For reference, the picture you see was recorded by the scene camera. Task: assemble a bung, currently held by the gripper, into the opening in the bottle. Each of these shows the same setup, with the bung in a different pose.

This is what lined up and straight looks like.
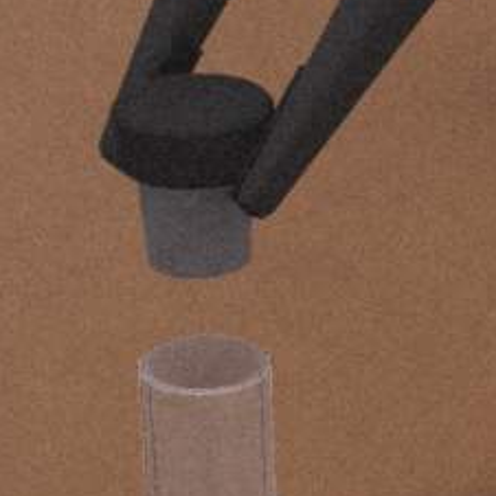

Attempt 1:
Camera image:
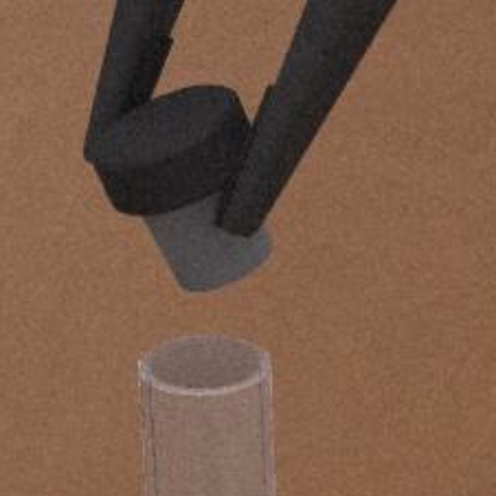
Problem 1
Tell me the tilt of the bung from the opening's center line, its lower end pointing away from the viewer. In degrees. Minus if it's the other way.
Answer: 0
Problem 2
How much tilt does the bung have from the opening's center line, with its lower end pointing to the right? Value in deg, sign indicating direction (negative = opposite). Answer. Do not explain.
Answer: 20
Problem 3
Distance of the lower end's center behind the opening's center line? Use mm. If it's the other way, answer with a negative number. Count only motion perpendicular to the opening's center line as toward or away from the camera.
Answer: 7
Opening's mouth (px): (204, 362)

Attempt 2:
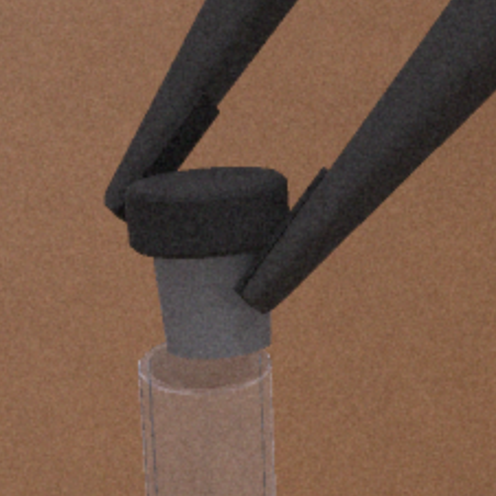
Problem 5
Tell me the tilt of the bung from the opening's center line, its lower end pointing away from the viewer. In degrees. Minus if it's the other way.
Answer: -13
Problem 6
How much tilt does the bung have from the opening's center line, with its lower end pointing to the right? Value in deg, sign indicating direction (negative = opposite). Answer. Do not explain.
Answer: 2
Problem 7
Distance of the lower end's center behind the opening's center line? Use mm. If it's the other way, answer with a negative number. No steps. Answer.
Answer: -11
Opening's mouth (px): (204, 362)

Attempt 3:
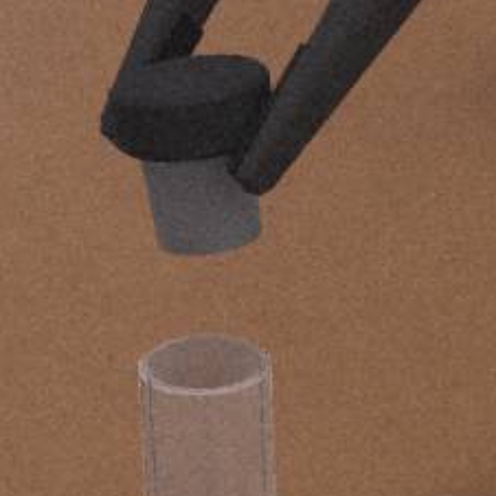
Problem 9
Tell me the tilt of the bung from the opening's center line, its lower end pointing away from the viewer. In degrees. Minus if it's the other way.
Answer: -5
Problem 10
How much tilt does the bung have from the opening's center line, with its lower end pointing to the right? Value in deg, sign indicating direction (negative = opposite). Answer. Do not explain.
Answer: 5
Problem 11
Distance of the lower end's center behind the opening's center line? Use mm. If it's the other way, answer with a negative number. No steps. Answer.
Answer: 2
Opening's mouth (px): (204, 362)

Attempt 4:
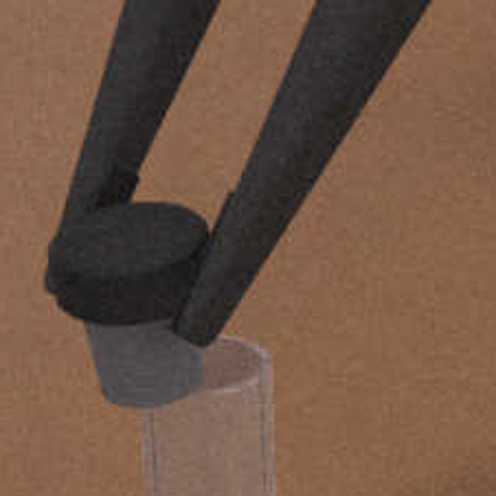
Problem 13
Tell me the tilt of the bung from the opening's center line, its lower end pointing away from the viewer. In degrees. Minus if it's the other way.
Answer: 1
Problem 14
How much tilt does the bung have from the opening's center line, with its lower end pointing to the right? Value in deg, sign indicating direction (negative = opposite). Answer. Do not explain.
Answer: 6
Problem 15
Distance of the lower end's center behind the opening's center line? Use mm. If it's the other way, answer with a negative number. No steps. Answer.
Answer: -9
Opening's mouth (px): (204, 362)

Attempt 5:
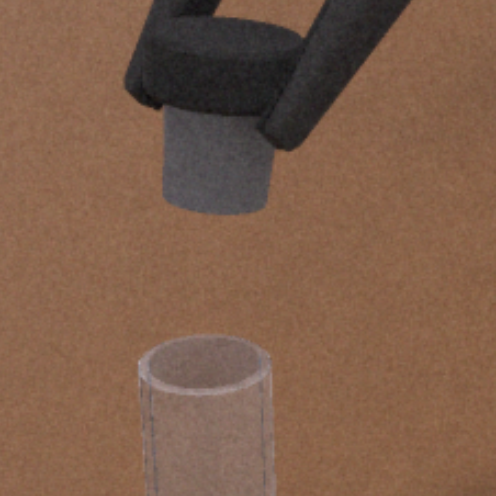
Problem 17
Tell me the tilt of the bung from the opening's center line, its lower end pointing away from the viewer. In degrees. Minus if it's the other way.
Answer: -7
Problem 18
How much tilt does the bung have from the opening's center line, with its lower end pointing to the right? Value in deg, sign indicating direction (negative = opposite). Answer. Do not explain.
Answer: -7
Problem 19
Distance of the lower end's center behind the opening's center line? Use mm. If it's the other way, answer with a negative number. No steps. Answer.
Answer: 2
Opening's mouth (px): (204, 362)

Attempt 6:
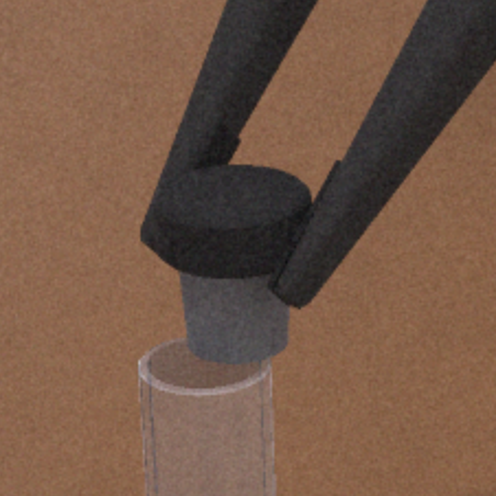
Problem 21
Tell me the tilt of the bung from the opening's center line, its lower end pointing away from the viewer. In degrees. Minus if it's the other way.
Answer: -1
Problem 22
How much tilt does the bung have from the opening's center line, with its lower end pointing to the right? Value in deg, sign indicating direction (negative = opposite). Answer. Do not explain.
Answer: 0
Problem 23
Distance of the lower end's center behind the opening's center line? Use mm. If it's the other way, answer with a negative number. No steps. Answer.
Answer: 4
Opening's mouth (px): (204, 362)

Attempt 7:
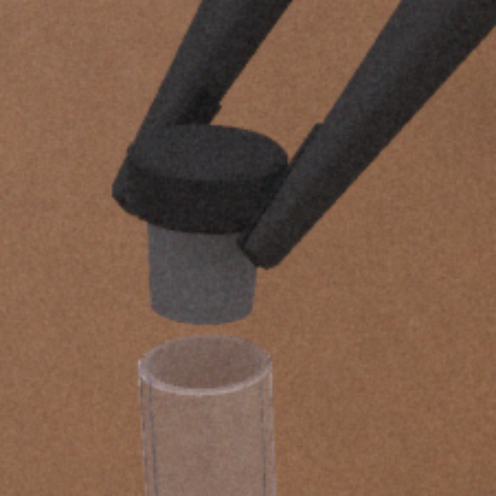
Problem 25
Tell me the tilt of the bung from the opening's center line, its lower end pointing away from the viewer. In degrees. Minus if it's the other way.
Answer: -3
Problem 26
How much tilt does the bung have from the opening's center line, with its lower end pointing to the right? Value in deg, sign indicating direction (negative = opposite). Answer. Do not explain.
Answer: -5
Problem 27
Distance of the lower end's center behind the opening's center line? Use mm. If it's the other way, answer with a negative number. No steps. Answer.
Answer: 0
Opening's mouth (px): (204, 362)
